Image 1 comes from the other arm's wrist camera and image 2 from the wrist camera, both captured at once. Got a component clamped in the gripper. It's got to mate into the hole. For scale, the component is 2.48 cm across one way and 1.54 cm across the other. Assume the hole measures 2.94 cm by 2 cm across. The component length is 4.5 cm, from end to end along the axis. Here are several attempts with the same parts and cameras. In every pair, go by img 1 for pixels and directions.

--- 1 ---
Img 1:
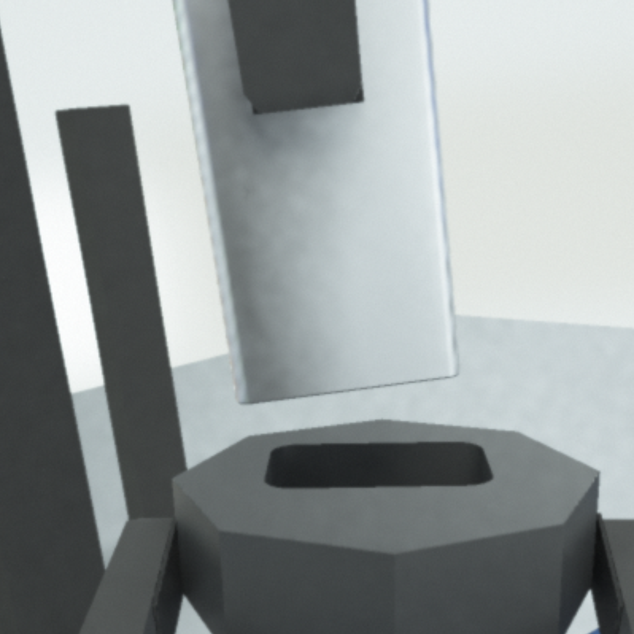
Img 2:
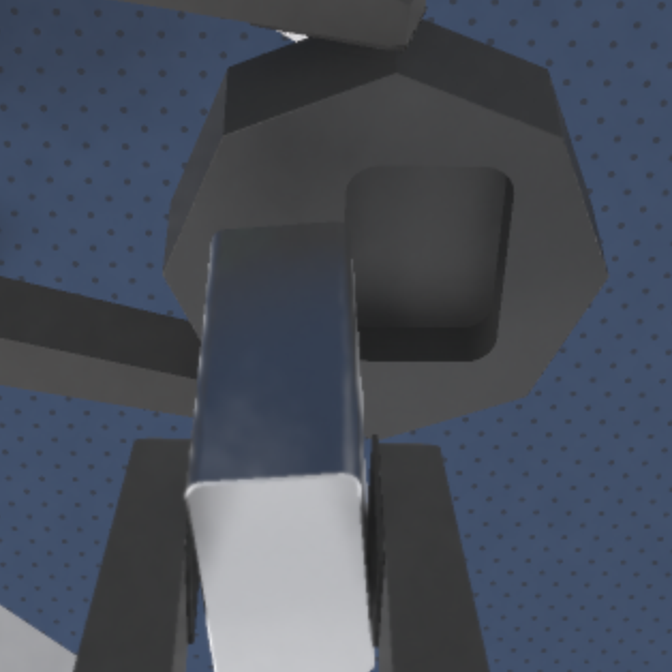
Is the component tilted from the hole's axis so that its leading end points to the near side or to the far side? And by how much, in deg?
0°
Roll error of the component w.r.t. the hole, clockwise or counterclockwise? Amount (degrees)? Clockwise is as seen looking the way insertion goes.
Counterclockwise, 5°
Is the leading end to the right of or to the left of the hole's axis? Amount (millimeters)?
Left, 4 mm
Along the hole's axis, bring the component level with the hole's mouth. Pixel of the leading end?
[347, 505]

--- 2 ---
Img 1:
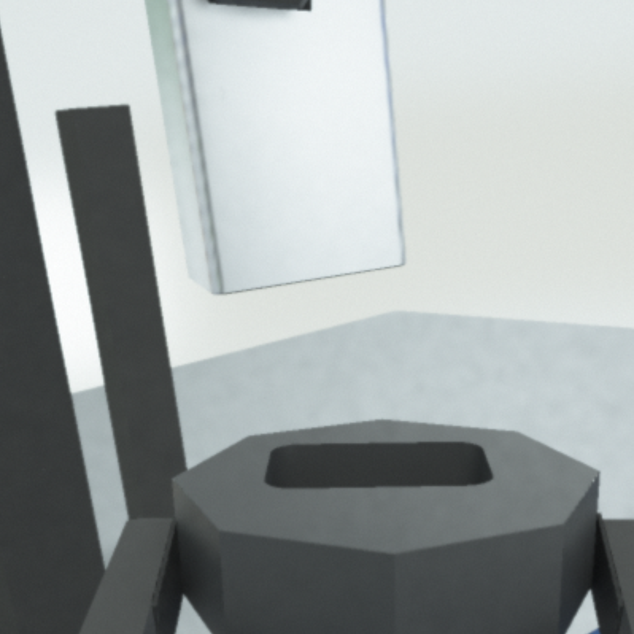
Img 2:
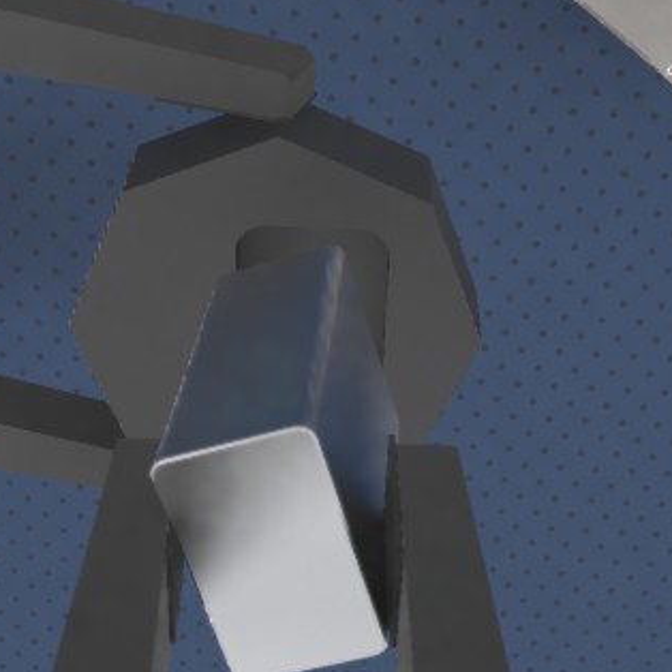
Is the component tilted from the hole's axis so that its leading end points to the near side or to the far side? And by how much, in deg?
Far side, 2°
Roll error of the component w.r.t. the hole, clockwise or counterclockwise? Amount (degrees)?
Counterclockwise, 19°
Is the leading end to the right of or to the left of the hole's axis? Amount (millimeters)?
Left, 10 mm
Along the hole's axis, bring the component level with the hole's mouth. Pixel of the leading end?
[303, 463]
